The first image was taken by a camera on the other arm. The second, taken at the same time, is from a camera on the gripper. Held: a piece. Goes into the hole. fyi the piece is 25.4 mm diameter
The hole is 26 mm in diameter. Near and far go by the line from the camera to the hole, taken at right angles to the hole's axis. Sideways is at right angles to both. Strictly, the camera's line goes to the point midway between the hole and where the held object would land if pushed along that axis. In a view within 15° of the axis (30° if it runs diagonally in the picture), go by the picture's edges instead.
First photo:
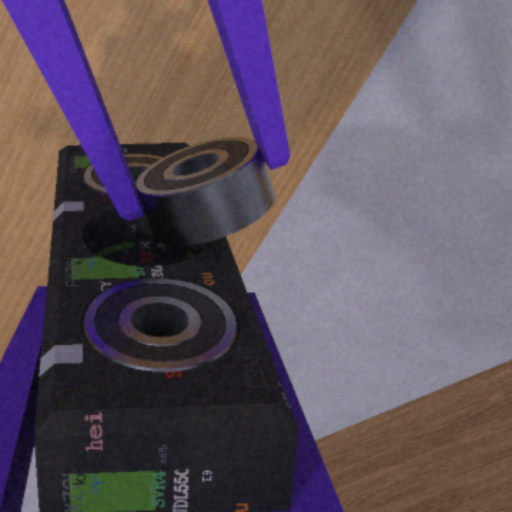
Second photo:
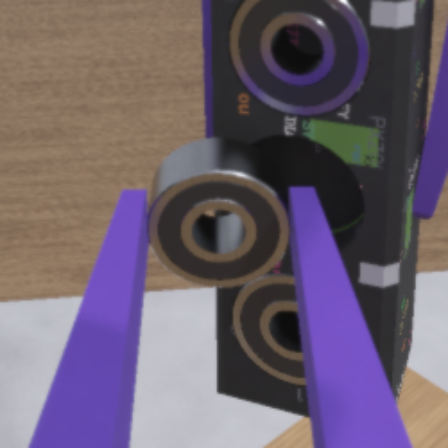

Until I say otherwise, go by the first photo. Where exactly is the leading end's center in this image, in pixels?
(212, 211)

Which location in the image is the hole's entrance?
(145, 233)

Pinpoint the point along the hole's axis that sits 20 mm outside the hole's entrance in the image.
(145, 140)

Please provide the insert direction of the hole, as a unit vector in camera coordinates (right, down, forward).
[0.02, 0.93, 0.38]

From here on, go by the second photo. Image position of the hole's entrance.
(294, 198)

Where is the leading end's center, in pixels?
(218, 195)

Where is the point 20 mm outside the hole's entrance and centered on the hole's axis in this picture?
(263, 256)

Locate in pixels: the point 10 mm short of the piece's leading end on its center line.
(218, 229)

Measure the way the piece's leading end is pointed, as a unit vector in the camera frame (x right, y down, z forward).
[0.05, -0.42, 0.91]

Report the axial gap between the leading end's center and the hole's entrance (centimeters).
0.46 cm

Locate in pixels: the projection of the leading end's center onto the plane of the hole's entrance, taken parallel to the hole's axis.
(226, 184)

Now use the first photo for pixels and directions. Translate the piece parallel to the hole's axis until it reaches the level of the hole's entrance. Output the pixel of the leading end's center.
(211, 232)

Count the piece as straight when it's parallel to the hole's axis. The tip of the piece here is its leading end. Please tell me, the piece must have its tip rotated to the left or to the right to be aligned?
To the left.

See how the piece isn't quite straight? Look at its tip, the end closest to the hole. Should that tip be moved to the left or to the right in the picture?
Left

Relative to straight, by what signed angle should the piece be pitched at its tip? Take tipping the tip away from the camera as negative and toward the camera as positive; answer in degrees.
-3°

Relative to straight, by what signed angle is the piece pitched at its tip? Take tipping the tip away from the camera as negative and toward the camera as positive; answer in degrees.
+3°
